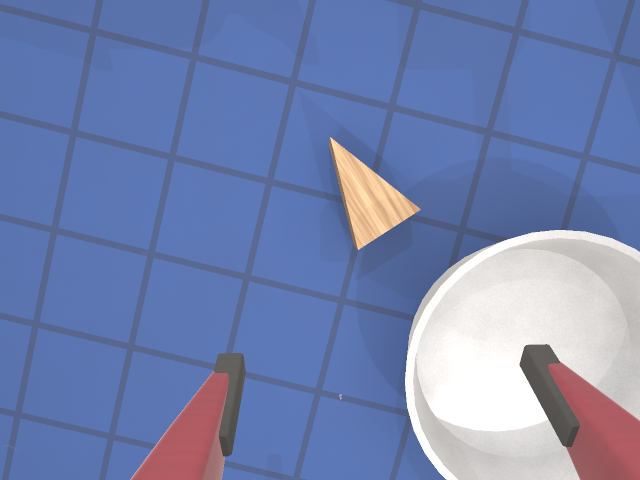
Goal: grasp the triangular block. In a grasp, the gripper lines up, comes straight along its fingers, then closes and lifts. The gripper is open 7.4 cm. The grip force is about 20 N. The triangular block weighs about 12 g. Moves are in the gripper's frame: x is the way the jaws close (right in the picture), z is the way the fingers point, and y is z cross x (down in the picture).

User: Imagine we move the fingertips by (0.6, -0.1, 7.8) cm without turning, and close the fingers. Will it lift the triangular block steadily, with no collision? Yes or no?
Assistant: No
